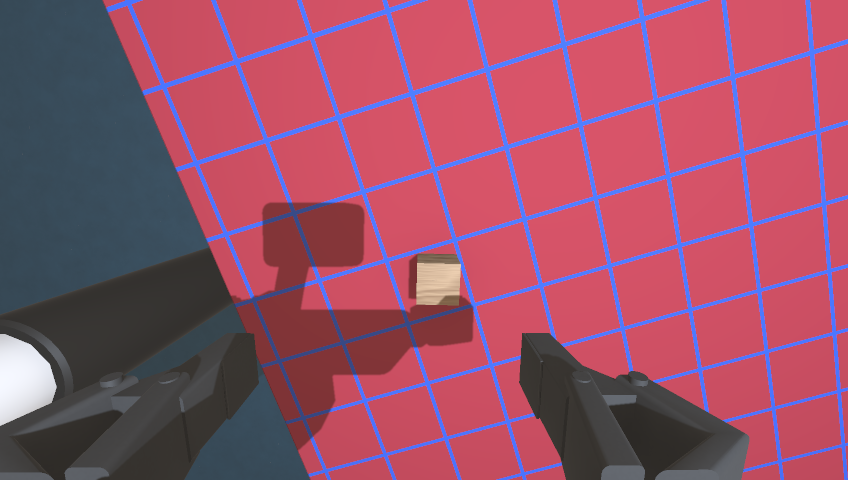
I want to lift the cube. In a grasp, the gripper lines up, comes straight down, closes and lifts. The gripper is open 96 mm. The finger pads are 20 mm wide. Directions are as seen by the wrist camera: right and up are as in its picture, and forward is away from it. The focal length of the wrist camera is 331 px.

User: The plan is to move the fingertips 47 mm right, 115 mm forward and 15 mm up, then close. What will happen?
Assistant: It's held firmly, and lifts cleanly.
